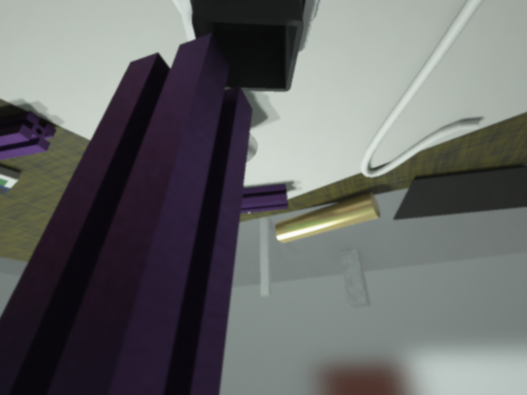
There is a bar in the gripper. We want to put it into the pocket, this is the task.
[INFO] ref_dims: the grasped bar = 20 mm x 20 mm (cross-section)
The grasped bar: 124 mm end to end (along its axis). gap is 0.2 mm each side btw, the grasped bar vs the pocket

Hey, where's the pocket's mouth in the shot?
(249, 60)
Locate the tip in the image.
(196, 87)
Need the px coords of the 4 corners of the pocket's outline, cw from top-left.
(197, 21), (297, 26), (285, 88), (211, 87)
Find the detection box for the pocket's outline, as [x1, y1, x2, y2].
[197, 21, 297, 88]
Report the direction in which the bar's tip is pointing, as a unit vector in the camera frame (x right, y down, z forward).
[0.04, -0.85, 0.52]
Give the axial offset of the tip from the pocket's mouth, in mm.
7.2 mm
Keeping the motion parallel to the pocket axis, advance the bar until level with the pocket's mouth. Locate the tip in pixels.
(197, 62)
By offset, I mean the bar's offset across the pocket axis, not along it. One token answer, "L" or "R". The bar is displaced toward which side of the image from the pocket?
L
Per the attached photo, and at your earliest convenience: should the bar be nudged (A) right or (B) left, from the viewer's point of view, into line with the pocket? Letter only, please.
A
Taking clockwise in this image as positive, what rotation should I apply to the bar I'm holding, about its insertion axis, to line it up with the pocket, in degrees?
+24.1°
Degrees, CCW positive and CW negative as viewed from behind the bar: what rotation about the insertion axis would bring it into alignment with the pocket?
-24.1°
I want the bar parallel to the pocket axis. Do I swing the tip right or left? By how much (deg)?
left, 6.9 degrees
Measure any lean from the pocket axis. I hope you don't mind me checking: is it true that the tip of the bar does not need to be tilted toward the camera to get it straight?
No
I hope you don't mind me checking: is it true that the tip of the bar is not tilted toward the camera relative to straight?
Yes
